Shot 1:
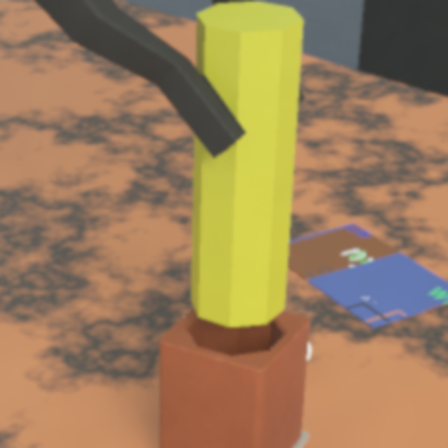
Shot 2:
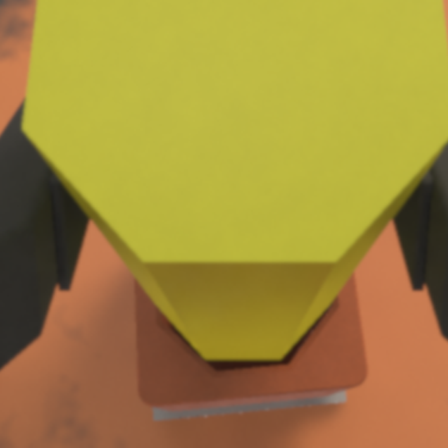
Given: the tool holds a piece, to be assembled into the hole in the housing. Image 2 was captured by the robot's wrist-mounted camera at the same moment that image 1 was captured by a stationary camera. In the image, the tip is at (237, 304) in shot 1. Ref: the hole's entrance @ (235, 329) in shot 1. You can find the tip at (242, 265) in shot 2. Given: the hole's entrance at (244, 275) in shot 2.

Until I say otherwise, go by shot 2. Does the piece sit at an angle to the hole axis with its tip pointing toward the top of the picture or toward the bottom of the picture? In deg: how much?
0°

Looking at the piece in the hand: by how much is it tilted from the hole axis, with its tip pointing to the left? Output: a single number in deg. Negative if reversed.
-1
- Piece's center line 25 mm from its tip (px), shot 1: (240, 239)
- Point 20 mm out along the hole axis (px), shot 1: (237, 279)
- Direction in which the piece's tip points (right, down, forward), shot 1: [0.02, 0.84, 0.55]
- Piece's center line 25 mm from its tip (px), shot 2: (242, 239)
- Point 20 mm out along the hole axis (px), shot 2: (246, 256)
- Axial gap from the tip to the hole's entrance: 10 mm
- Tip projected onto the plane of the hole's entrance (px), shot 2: (242, 274)
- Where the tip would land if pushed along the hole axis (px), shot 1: (236, 328)

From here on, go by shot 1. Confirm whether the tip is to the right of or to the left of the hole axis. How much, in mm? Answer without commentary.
0 mm

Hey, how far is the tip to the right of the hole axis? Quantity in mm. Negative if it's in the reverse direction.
0
